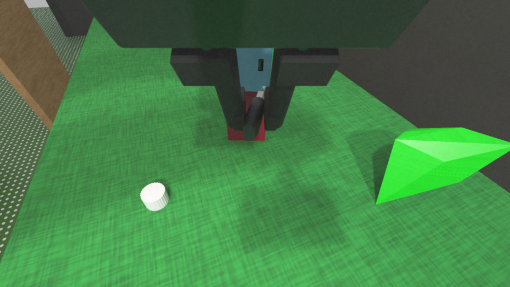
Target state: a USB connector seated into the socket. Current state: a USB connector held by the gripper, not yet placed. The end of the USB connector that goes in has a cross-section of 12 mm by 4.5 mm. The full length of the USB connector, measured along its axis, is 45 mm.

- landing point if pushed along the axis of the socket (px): x=259, y=65
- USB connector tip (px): x=260, y=97
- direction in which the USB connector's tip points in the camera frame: [0.19, -0.66, 0.73]
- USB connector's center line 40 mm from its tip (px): x=250, y=128
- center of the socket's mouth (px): x=260, y=65

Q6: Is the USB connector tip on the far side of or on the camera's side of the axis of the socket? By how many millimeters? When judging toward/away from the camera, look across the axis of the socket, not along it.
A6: far side, 0.4 mm

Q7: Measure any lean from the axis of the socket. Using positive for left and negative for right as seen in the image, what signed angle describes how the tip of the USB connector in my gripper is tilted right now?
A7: -10.9°

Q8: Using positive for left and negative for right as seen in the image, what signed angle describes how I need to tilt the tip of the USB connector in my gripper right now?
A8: 10.9°
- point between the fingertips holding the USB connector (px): x=255, y=116
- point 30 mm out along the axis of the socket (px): x=261, y=80
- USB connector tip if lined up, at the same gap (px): x=262, y=97

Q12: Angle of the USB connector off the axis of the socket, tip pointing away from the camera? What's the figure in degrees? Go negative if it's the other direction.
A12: +3.1
